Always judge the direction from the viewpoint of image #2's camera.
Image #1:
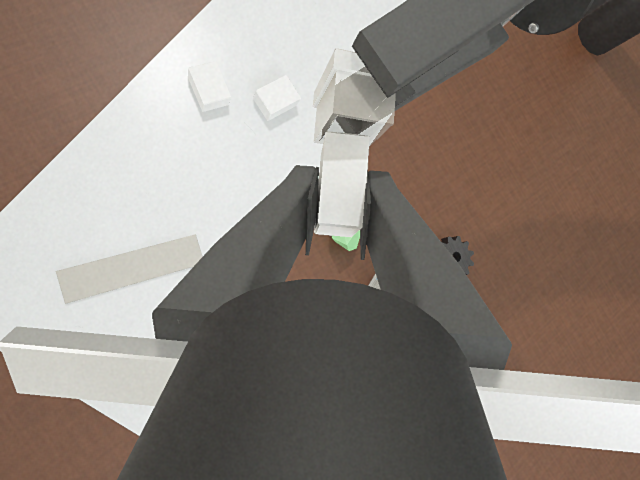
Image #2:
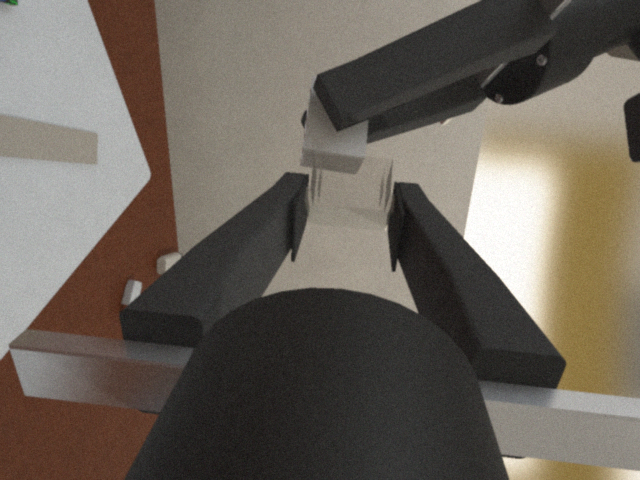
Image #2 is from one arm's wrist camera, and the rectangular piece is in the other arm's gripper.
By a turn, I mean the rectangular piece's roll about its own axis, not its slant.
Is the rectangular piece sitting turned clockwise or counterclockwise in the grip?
Counterclockwise

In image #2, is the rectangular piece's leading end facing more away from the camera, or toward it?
Toward
